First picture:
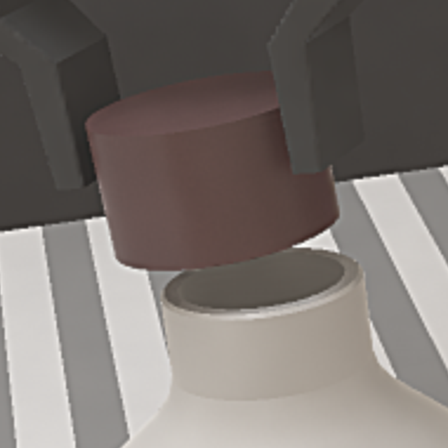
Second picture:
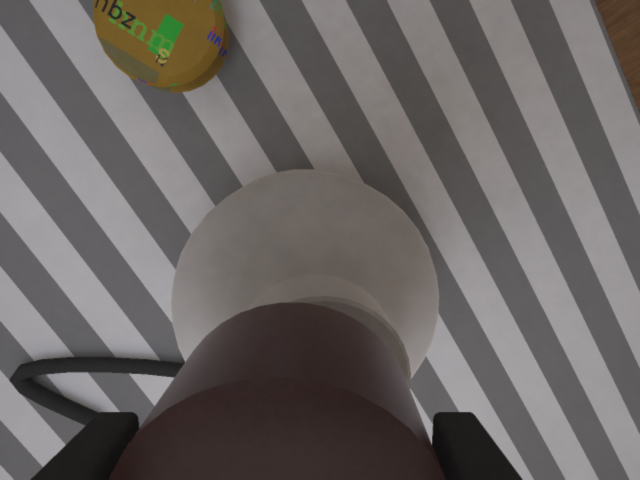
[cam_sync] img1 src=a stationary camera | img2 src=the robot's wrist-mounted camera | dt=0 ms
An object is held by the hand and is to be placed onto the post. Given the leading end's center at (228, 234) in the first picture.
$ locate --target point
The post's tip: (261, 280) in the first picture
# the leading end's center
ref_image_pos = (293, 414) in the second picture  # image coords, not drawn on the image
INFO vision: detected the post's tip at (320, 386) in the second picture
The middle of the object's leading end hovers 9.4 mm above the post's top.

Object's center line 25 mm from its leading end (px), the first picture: (202, 112)
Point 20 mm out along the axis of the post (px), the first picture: (248, 183)
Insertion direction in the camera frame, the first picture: [0.07, 0.94, 0.34]
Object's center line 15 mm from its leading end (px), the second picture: (286, 472)
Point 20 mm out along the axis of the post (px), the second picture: (330, 452)
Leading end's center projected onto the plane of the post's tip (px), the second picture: (292, 387)
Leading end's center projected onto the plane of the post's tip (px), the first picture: (234, 279)
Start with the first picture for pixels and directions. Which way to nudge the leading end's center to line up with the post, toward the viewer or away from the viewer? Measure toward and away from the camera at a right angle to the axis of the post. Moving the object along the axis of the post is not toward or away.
Toward
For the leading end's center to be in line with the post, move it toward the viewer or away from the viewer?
Toward
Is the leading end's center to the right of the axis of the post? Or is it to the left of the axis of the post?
Left
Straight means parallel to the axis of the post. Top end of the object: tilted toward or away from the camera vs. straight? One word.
away
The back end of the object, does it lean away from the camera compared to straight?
Yes
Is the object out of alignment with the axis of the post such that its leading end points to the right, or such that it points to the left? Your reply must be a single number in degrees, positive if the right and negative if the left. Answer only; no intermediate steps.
+3.8
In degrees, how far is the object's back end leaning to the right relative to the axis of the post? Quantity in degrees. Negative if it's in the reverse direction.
-3.8
